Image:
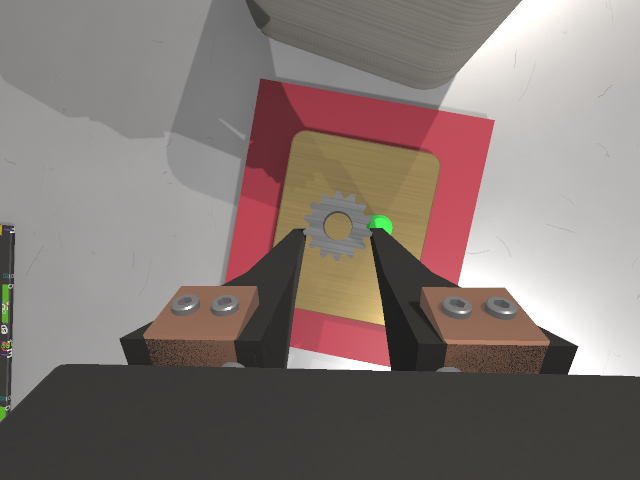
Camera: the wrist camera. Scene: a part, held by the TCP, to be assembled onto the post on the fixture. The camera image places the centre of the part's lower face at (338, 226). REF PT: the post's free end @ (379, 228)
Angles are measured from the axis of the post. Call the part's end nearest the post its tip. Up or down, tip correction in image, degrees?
Up 4°

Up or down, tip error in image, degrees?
Down 4°

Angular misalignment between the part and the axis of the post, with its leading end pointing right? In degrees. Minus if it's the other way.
2
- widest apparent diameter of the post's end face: 20 px
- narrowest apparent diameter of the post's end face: 20 px
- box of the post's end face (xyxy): [369, 218, 389, 238]
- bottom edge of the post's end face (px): (379, 238)
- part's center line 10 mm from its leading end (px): (337, 225)
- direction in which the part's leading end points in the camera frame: [0.09, 0.01, 1.00]

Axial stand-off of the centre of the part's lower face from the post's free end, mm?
Hard to tell from nearly end-on: roughly 0 to 6 mm. A side view would settle it.
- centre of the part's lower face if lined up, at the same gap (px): (380, 228)
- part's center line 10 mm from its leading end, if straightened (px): (338, 227)
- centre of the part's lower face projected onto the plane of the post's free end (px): (338, 226)
